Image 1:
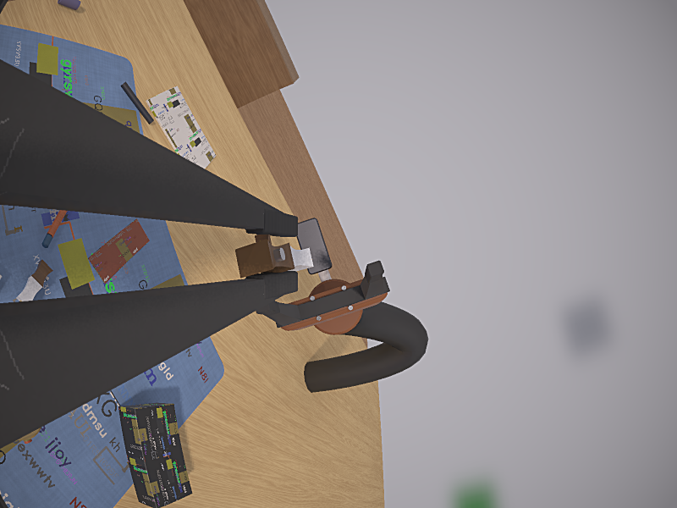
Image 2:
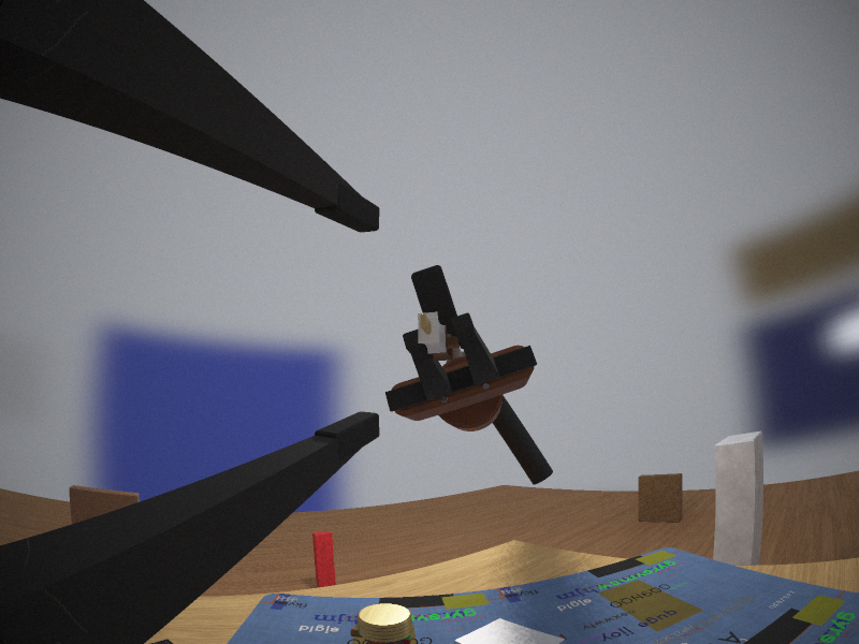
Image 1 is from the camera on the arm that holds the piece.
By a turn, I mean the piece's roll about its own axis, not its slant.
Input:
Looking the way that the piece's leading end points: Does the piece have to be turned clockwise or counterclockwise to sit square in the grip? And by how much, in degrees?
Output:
Clockwise, 15°
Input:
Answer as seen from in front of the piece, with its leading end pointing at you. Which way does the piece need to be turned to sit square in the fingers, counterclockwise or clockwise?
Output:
Counterclockwise
